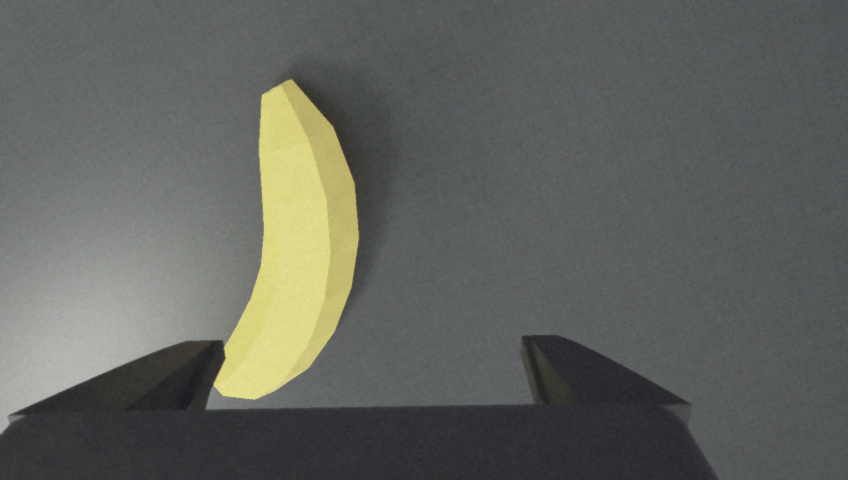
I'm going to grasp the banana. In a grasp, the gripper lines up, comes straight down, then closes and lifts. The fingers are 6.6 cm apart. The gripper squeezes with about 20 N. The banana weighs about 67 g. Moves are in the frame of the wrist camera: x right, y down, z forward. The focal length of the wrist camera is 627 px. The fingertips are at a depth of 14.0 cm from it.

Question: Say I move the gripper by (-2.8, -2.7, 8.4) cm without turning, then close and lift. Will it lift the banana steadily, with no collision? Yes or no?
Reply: Yes
